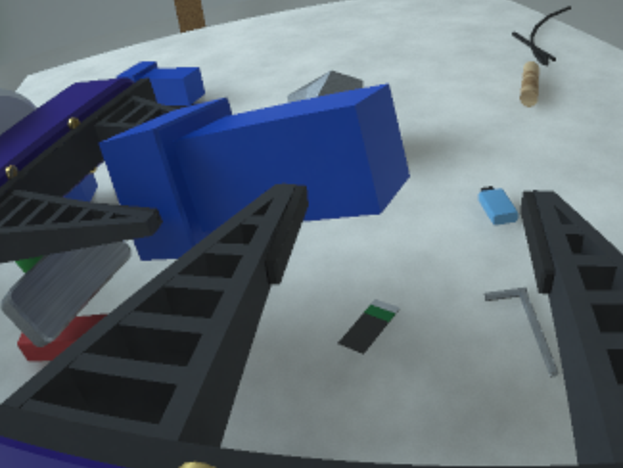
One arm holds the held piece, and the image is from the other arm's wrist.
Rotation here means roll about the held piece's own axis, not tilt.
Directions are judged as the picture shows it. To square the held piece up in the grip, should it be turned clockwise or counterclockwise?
Counterclockwise

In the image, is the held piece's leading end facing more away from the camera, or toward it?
Toward

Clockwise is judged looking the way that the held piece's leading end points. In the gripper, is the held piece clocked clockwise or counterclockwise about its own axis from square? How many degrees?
Counterclockwise, 13°
